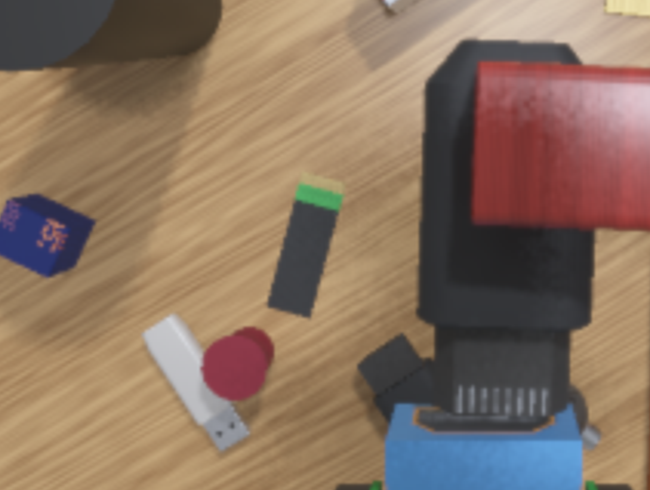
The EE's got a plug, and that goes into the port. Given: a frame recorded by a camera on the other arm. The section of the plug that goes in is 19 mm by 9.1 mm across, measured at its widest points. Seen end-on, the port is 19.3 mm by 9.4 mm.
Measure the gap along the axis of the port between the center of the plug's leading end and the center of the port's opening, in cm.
0.31 cm
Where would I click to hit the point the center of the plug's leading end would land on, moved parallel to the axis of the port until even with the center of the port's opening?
(499, 428)
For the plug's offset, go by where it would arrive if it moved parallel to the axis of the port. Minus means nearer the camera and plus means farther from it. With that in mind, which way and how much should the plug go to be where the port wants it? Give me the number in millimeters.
+3.3 mm
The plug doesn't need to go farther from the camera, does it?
Yes, it does.
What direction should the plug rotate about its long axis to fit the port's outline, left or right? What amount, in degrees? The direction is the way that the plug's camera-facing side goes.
left, 2°
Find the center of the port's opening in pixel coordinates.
(483, 420)
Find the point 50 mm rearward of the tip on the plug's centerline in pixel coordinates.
(514, 48)
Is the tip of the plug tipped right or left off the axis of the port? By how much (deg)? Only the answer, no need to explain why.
left, 2°
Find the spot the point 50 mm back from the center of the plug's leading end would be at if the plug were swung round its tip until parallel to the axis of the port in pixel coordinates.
(500, 48)
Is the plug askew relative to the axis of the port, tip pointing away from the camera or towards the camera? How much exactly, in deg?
away, 1°
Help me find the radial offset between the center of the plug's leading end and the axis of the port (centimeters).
0.40 cm
